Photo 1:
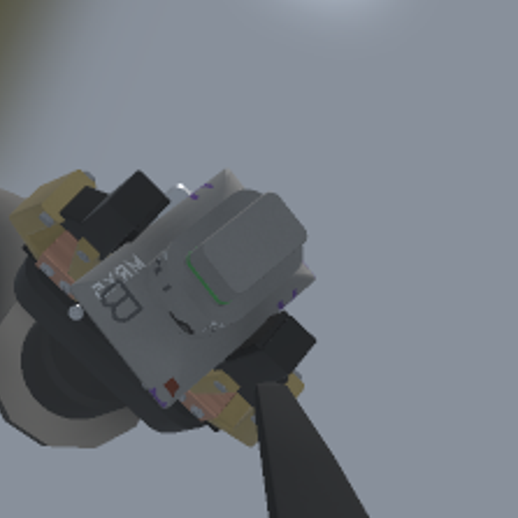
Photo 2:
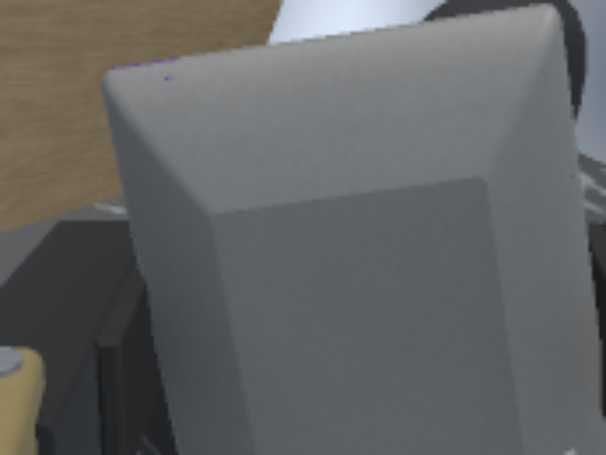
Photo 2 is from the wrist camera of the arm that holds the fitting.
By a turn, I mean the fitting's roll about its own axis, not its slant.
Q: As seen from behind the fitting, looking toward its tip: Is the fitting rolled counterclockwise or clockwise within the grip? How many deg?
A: 9° counterclockwise
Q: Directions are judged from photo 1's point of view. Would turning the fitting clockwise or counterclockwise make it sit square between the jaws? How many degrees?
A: 9° counterclockwise
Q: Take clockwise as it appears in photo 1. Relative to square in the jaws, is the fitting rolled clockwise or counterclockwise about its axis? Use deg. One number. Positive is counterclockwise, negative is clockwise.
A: -9
